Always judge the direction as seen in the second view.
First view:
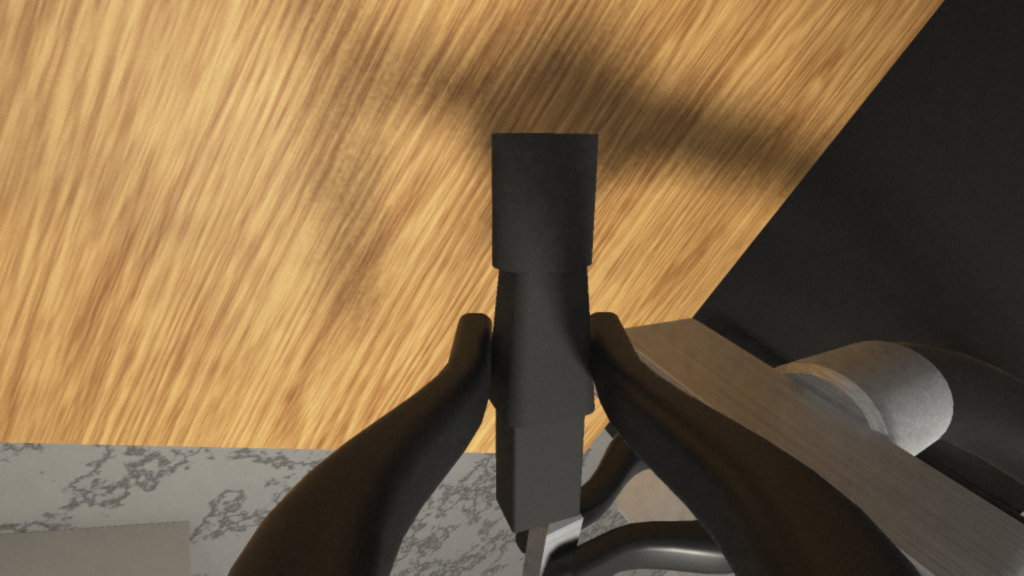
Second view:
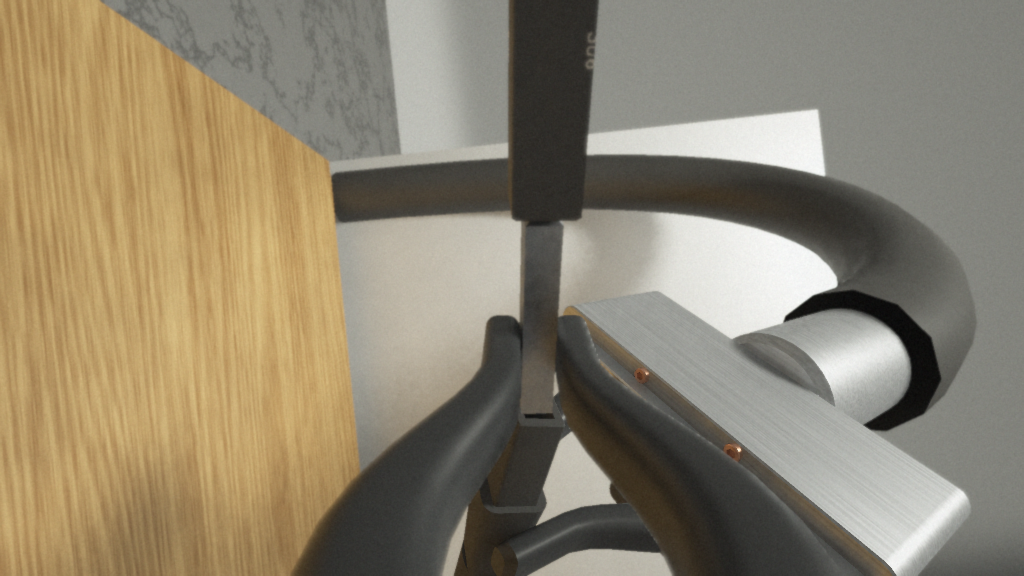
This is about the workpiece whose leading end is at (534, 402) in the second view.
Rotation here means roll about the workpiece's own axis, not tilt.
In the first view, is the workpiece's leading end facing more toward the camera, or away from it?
away
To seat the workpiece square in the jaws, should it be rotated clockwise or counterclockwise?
counterclockwise
